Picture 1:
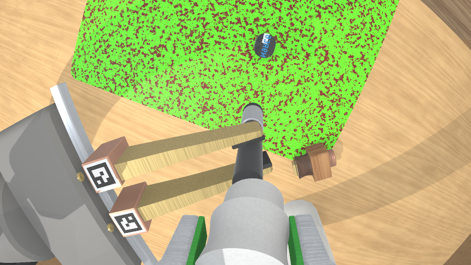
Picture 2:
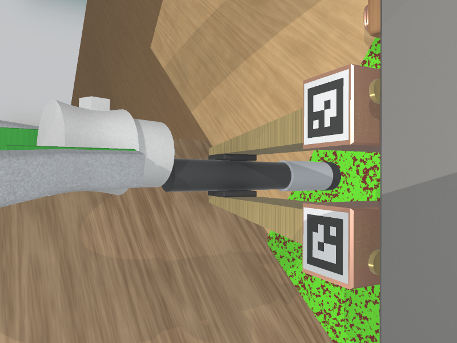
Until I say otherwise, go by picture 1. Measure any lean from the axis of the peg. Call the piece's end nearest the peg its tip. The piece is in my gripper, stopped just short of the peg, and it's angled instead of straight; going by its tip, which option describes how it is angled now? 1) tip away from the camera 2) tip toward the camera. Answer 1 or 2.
2
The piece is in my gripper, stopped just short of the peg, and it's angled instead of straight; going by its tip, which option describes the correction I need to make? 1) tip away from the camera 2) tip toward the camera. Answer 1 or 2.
1
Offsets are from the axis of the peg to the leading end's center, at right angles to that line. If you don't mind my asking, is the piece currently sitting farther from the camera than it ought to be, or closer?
farther
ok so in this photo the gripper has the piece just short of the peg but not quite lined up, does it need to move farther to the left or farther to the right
farther to the left
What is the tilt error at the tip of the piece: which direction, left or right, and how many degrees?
Right, 3.9°
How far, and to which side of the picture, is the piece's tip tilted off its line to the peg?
3.9° to the right
